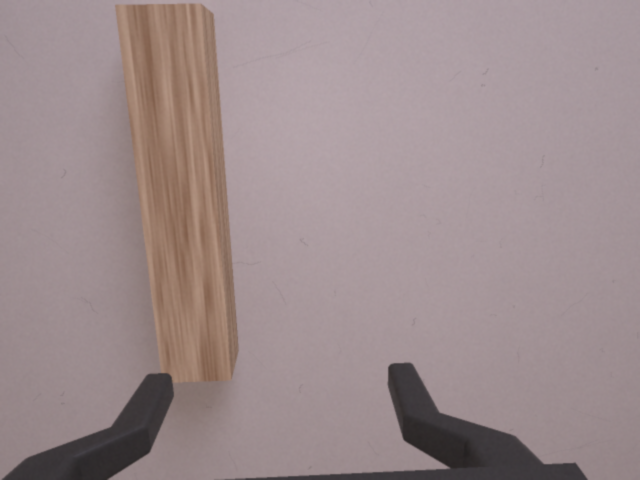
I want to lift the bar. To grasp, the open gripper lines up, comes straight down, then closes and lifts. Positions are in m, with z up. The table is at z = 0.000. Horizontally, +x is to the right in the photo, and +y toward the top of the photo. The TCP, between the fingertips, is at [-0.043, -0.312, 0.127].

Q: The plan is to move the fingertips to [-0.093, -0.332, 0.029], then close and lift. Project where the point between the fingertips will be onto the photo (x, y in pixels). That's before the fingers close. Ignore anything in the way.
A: [187, 309]

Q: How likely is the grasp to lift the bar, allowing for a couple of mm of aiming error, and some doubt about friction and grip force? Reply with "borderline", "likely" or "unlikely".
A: borderline

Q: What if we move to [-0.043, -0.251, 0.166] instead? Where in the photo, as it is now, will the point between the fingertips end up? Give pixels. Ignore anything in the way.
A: [265, 213]

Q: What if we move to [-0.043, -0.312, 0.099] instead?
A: [282, 337]
